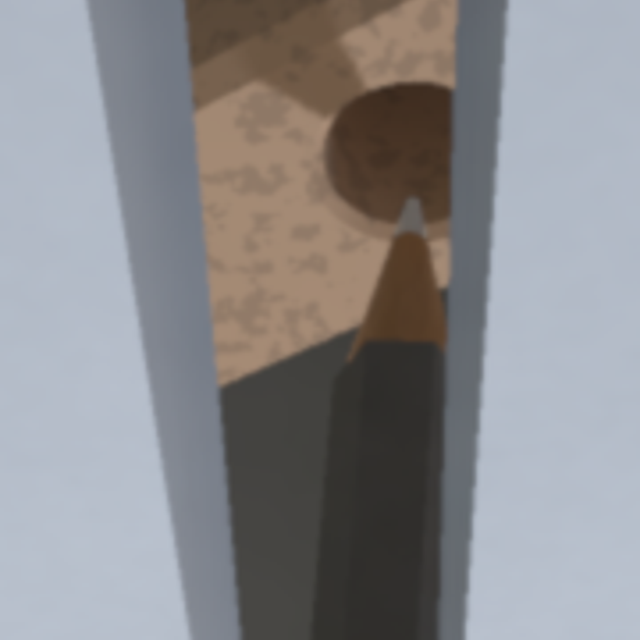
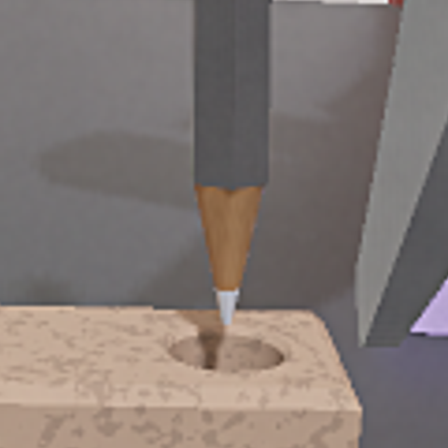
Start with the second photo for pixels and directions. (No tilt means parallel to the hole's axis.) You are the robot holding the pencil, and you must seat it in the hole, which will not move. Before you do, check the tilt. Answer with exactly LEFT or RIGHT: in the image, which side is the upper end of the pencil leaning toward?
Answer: LEFT
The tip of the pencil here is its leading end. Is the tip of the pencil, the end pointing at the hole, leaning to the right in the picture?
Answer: Yes
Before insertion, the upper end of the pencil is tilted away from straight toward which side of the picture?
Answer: Left
